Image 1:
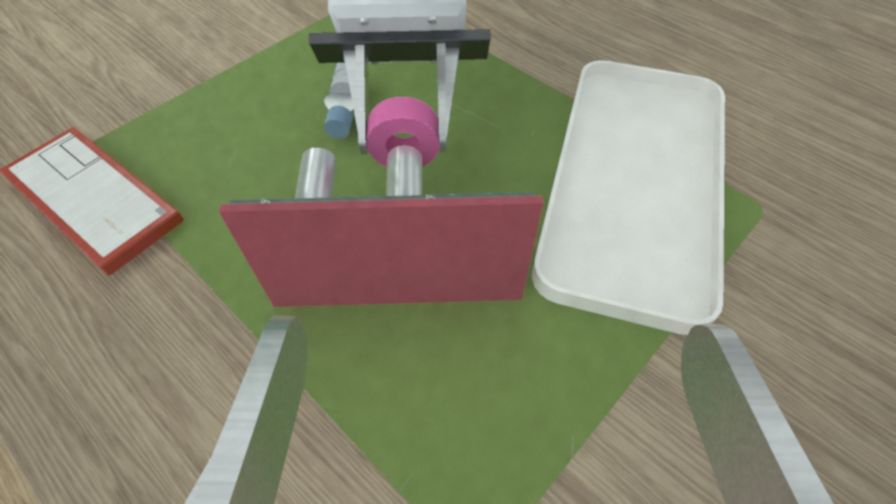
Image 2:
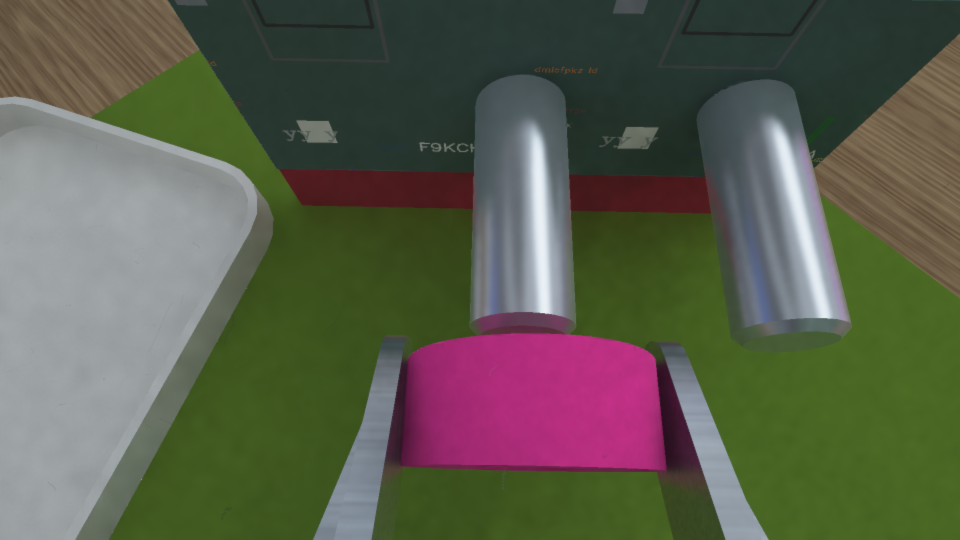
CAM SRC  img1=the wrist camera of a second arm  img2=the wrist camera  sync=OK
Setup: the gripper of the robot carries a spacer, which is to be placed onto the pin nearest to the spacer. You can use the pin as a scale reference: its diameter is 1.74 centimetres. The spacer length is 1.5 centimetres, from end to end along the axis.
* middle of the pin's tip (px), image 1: (404, 155)
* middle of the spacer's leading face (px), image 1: (403, 145)
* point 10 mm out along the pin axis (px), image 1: (405, 141)
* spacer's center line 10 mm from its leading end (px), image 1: (403, 132)
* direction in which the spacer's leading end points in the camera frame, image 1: [0.03, 0.82, -0.57]
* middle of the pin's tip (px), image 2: (522, 337)
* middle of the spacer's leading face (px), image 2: (529, 363)
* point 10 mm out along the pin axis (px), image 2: (523, 399)
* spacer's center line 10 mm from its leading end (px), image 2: (530, 430)
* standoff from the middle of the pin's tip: 5 mm
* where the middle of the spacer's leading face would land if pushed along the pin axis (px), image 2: (528, 333)
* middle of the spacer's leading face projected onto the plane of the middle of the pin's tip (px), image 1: (403, 152)

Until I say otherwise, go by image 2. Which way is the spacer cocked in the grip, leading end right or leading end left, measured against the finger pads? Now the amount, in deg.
0.0°

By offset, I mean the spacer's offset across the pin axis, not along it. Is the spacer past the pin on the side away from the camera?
No

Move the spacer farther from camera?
Yes

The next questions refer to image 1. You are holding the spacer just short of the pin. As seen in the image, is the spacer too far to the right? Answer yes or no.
No

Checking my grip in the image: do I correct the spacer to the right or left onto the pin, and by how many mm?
Right, 1 mm
